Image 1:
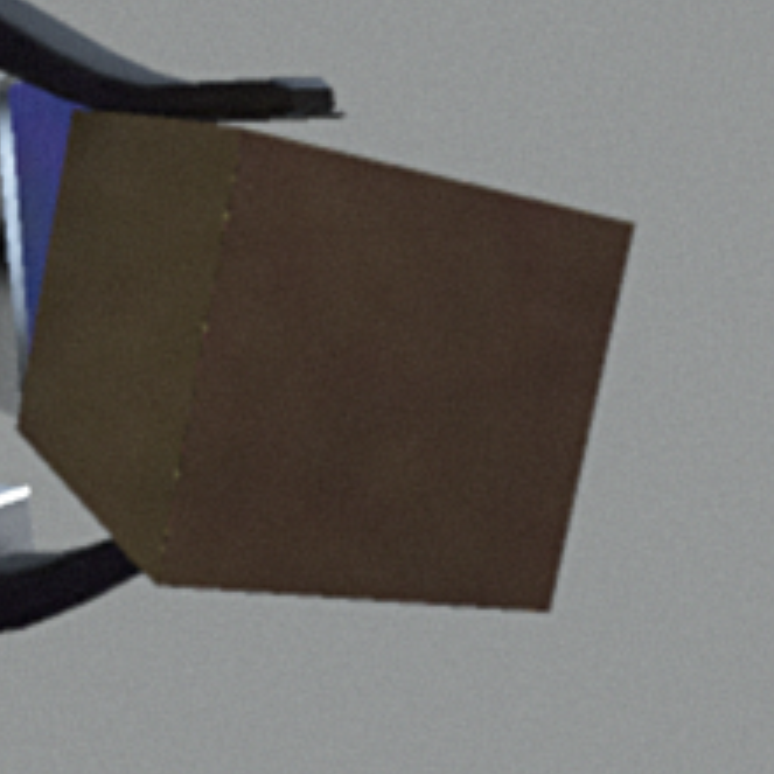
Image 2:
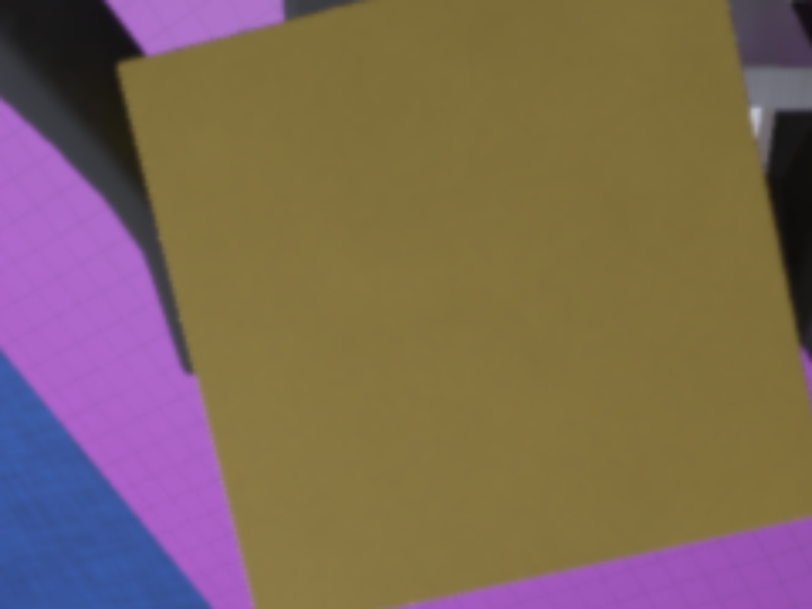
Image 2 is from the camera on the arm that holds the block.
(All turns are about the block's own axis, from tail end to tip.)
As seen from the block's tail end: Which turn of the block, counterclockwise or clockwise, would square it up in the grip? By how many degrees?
clockwise, 16°

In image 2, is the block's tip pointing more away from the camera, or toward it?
away

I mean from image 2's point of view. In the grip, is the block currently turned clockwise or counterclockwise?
counterclockwise

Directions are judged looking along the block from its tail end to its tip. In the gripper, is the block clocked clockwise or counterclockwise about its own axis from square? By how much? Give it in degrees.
counterclockwise, 16°
